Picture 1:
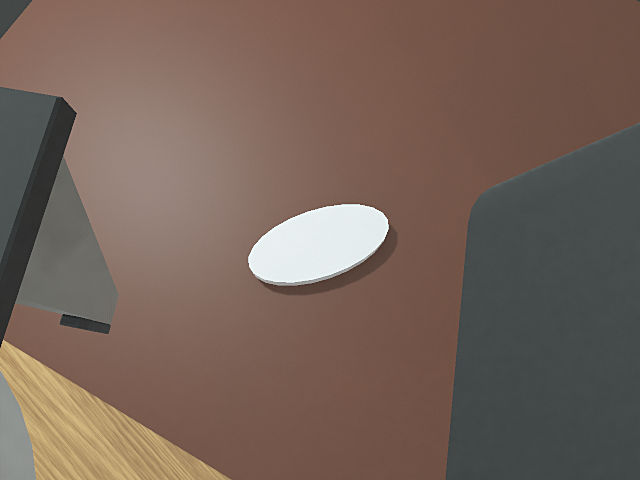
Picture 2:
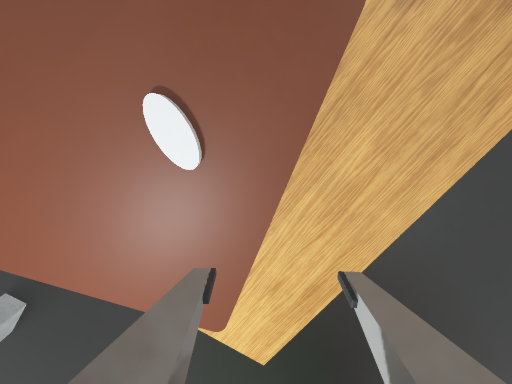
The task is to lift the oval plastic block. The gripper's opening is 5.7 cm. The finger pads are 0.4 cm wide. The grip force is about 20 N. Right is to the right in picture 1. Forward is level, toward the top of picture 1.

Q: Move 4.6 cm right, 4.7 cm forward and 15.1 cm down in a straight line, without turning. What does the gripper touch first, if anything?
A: Nothing
